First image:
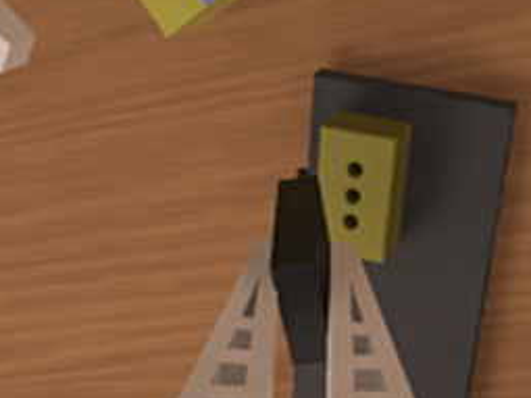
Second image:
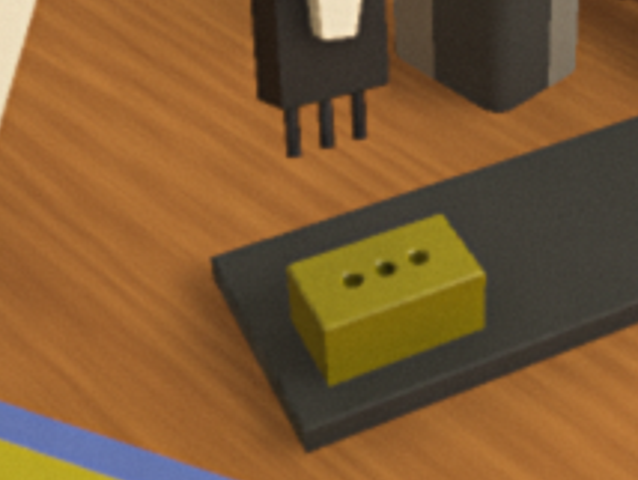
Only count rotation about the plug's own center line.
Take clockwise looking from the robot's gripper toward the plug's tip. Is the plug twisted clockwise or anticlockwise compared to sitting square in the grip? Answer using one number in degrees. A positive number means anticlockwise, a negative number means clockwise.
+12.2

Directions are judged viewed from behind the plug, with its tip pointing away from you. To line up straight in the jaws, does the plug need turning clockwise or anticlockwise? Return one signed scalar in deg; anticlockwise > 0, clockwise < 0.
-12.2
